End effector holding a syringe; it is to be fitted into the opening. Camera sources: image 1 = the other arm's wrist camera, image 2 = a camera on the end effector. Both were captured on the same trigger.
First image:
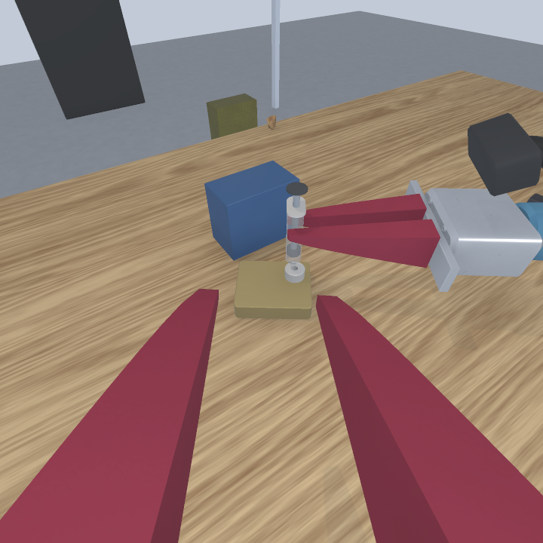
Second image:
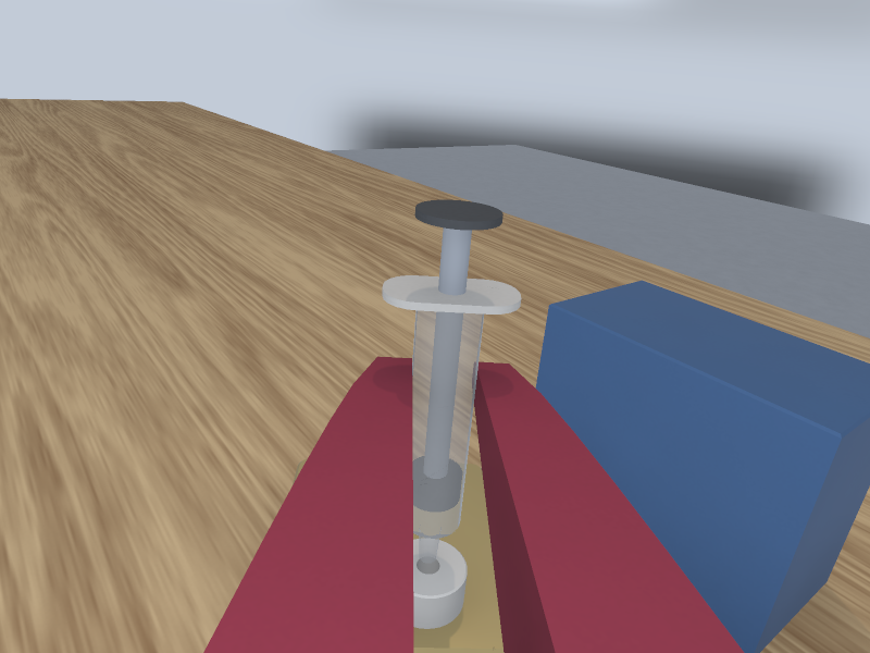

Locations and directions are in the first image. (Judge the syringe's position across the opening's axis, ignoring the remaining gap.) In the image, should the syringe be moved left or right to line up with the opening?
Right
